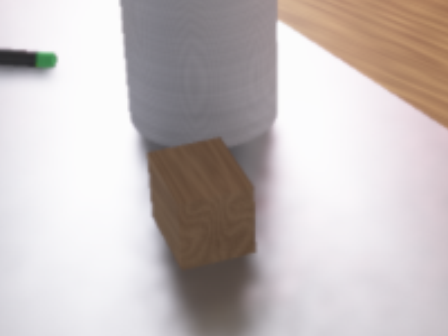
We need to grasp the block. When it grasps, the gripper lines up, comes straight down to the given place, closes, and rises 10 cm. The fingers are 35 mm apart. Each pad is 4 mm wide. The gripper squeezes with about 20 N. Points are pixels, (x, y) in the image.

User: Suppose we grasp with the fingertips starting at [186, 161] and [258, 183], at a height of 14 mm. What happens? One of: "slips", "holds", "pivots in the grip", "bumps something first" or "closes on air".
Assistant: slips
